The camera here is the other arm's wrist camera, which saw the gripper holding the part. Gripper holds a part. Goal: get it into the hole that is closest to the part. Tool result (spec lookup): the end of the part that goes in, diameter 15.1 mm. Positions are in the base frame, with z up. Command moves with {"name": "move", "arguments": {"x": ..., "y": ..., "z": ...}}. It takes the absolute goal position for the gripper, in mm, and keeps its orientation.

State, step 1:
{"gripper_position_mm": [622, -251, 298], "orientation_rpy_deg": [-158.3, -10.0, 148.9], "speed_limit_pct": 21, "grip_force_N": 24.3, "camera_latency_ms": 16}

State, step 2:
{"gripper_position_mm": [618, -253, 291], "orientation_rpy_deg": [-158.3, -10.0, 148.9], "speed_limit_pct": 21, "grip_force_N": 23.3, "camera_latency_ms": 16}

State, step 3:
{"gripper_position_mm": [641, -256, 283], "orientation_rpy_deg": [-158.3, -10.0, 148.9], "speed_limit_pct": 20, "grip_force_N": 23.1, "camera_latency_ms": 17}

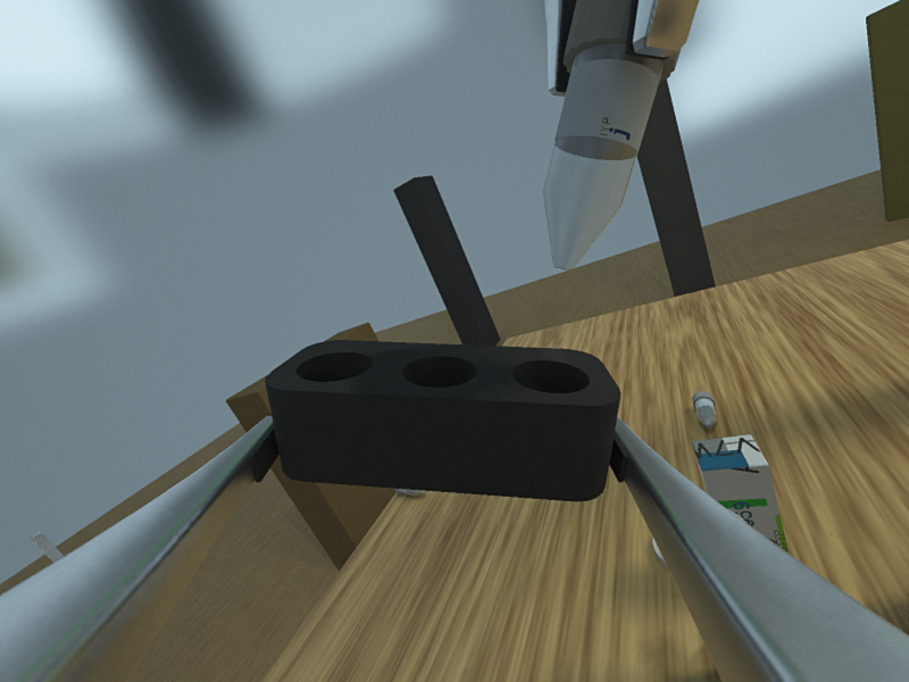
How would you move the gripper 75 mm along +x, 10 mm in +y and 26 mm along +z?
{"name": "move", "arguments": {"x": 716, "y": -246, "z": 309}}

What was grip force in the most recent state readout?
23.1 N
